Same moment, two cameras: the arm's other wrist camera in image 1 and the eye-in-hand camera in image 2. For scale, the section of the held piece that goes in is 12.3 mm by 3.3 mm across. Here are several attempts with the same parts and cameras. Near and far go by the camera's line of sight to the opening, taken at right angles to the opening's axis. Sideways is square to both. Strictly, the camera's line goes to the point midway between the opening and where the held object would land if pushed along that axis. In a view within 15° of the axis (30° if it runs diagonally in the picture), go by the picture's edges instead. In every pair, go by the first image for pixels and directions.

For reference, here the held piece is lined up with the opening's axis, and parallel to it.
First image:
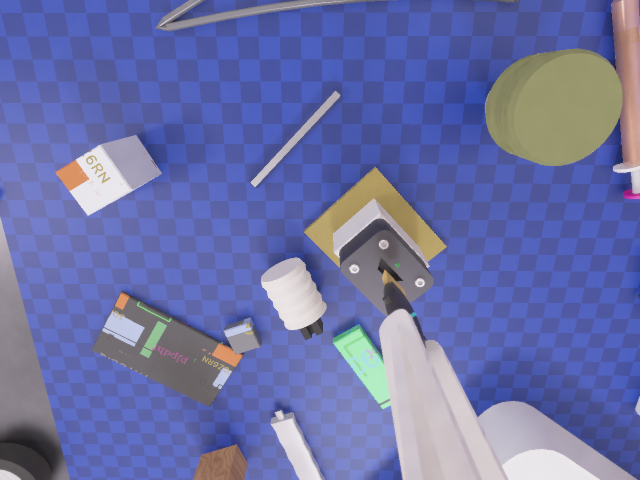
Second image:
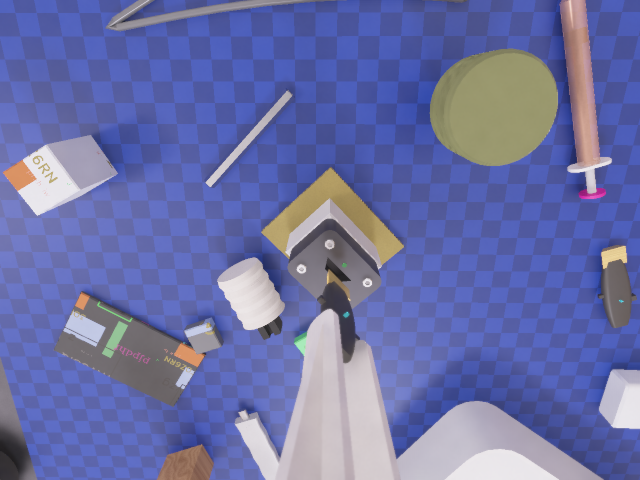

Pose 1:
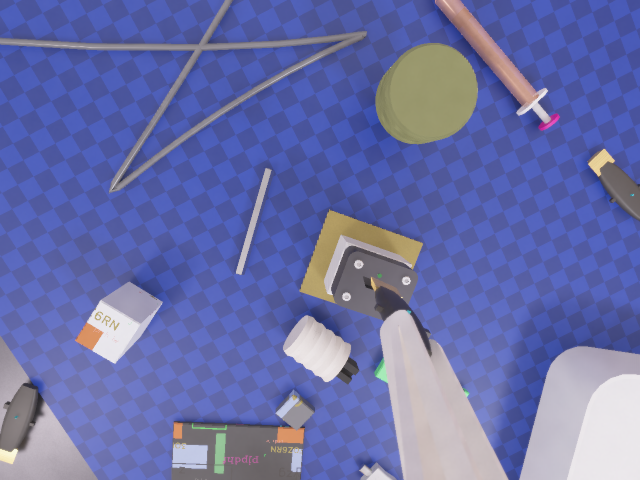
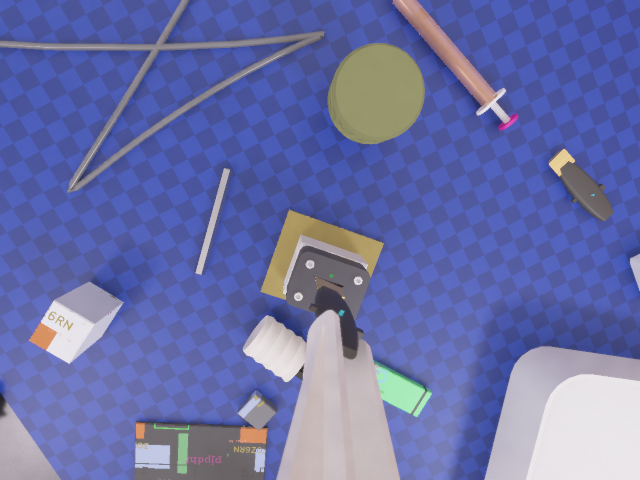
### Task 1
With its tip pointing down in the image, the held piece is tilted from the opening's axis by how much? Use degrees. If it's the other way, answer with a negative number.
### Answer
-9
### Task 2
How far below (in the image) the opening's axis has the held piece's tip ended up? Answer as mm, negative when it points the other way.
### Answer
-6.8
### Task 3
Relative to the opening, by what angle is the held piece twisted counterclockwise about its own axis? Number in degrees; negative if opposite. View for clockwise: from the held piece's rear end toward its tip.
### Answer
-6

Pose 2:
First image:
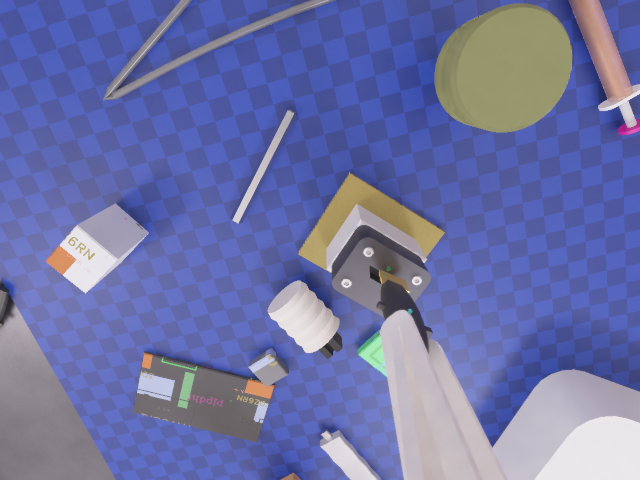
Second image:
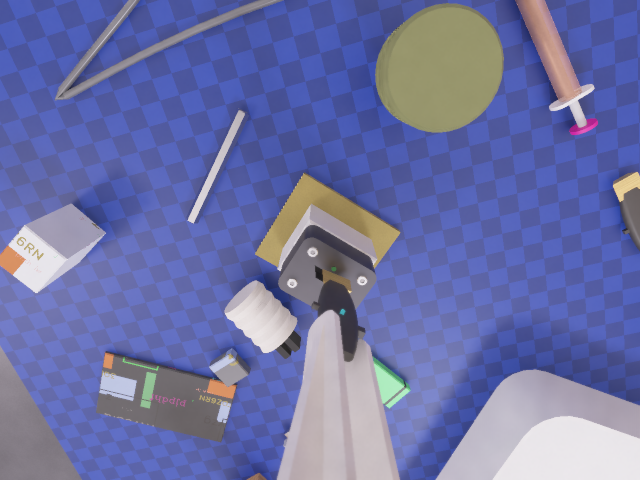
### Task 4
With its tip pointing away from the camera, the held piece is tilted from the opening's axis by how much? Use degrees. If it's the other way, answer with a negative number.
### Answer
-3
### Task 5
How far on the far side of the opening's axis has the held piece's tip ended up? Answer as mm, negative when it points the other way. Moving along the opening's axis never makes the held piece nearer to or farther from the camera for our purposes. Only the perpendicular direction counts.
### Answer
-0.6
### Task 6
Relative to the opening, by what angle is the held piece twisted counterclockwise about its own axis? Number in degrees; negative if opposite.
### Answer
+7

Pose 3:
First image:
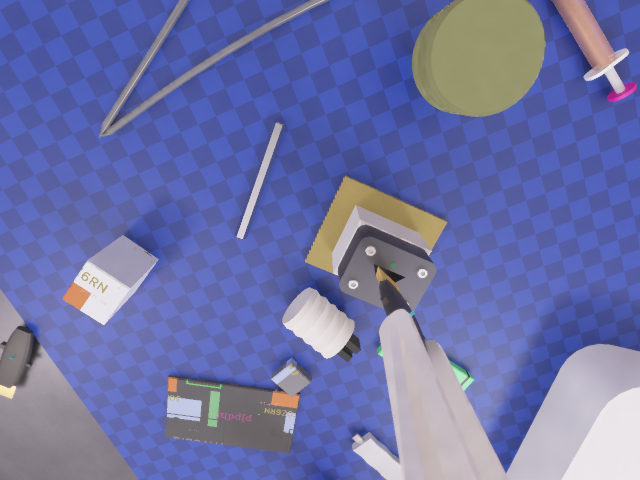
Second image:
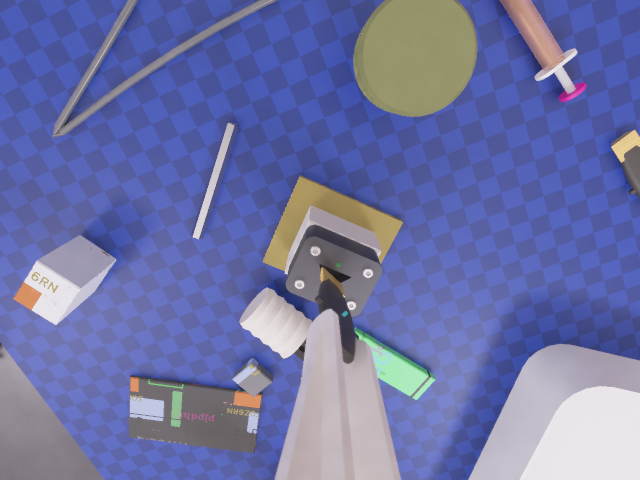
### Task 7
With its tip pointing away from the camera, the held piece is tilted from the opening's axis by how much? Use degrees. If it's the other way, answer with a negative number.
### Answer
-4
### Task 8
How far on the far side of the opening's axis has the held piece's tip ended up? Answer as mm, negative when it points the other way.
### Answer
-1.2
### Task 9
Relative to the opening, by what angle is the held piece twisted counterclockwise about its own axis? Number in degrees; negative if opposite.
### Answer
-22

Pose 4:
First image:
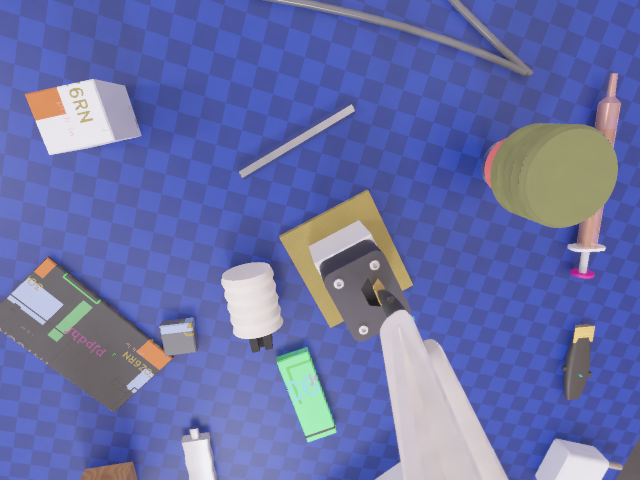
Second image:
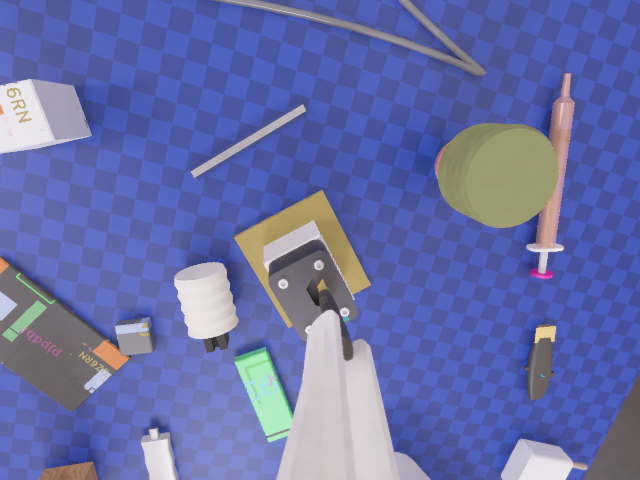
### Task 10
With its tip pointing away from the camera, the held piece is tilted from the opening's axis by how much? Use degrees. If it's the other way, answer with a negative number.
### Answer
+3
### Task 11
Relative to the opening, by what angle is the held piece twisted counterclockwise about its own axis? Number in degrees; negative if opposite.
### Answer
-4
